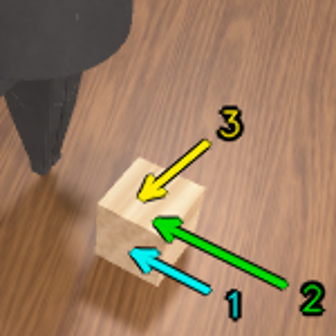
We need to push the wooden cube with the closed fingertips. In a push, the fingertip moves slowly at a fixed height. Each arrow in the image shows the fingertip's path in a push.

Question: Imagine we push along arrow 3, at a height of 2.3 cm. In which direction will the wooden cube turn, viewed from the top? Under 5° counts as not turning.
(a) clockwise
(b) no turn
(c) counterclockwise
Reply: c
